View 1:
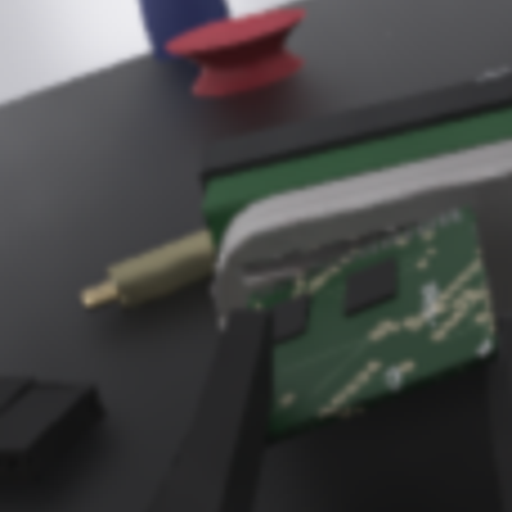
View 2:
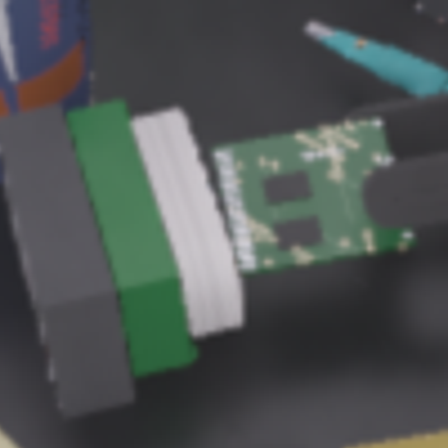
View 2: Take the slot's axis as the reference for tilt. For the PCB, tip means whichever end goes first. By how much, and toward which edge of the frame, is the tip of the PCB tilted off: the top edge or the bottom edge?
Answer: 3° toward the top edge
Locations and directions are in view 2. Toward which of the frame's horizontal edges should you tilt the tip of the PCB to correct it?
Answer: Toward the bottom edge
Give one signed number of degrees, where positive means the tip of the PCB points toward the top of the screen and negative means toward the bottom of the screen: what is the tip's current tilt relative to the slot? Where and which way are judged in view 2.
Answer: 3
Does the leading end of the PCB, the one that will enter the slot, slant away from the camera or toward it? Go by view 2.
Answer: away
